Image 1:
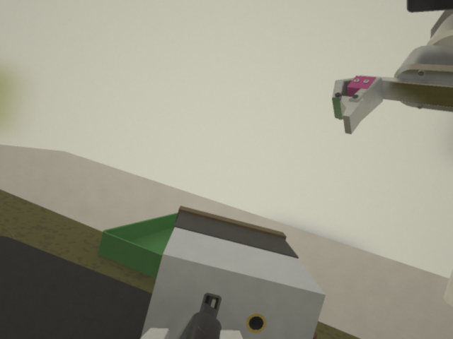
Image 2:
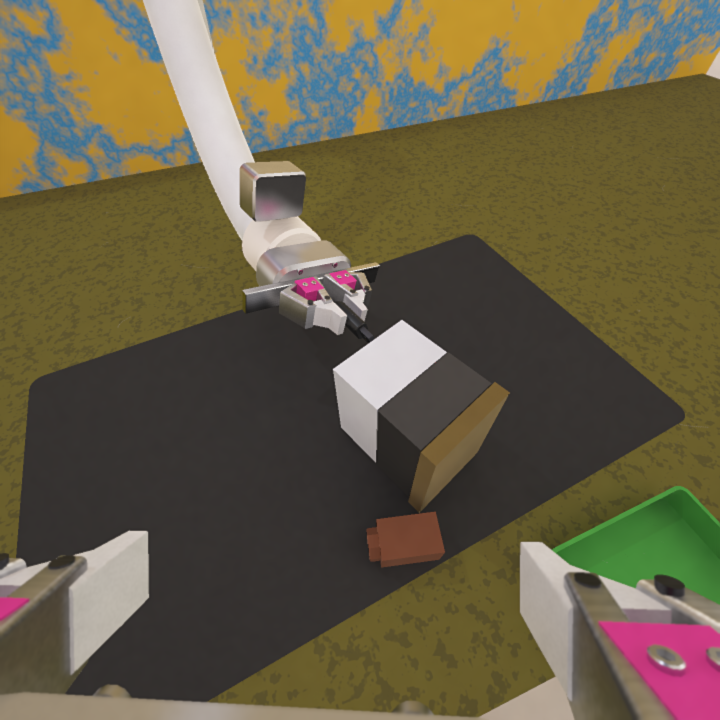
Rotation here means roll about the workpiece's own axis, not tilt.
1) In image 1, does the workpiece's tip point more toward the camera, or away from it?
away
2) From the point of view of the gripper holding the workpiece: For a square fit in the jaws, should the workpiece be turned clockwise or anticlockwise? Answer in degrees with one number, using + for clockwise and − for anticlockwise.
-30.8
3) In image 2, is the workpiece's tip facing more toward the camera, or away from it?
toward
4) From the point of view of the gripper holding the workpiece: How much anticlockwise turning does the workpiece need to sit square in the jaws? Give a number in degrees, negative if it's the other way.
30.8
